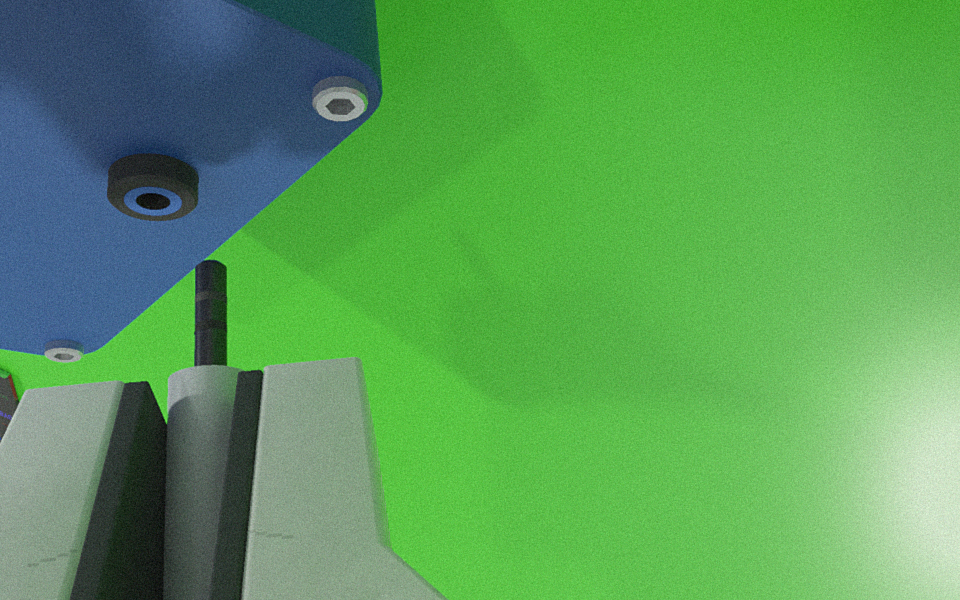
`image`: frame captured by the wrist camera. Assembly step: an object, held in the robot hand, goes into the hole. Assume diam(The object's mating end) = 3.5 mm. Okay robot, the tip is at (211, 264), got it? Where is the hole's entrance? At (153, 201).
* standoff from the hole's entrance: 8.8 mm
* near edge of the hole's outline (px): (152, 192)
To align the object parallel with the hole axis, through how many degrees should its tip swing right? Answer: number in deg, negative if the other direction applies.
+1
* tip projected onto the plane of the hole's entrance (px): (211, 198)
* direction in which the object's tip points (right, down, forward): [-0.12, -0.91, 0.40]
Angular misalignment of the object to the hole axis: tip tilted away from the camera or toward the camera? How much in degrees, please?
0°
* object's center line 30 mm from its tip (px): (210, 529)
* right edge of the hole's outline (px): (170, 202)
